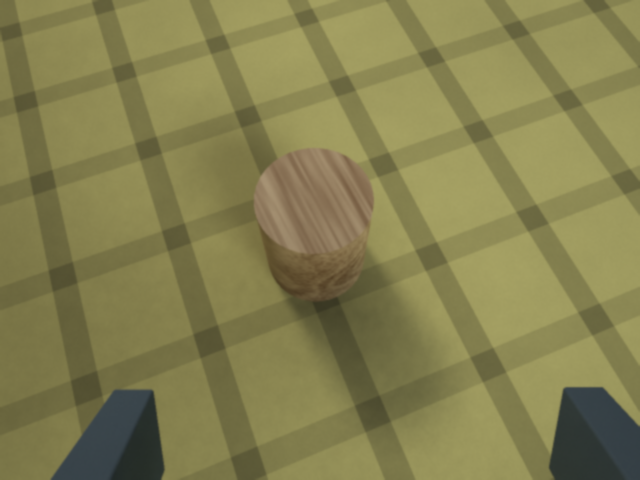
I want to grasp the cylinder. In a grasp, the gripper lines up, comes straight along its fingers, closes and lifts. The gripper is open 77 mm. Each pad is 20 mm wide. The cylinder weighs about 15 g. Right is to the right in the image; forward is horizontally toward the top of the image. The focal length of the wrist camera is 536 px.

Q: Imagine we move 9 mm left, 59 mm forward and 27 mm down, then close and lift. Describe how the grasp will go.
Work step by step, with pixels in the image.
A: Open fingertips: (180, 222) and (450, 220)
Their height above the table: 16 mm
Way in: clear.
The fingers overlap it by 28 mm from their tips.
Width at the pads: 29 mm
Once gripped, the pads press on it head-on.
Weight: about 15 g
Center of mass: (315, 230)
The pads can hold that.
Answer: It's held firmly, and lifts cleanly.
